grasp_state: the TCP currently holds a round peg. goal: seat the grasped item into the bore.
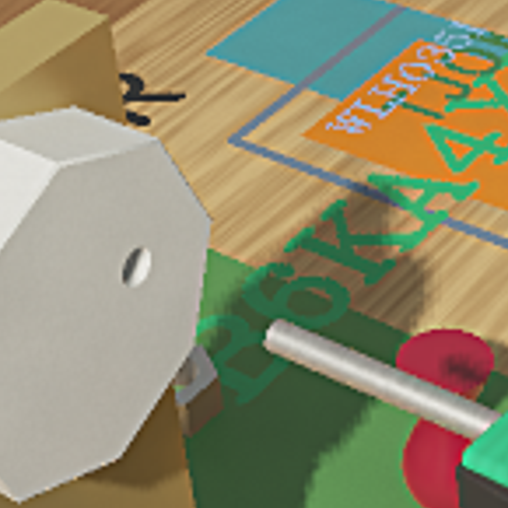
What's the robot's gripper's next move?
Tilt the round peg's back end 6 degrees nearer to the camera, pivoting on its tip. Shift the round peg 0.8 mm toward the top of the picture and 3.7 mm nearer to the camera. Then push it straight in.
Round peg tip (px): (274, 334)
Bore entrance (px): (136, 267)
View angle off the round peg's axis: 66 degrees
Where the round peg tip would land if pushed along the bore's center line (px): (149, 279)
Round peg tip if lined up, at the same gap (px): (262, 322)
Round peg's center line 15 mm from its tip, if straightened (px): (374, 378)
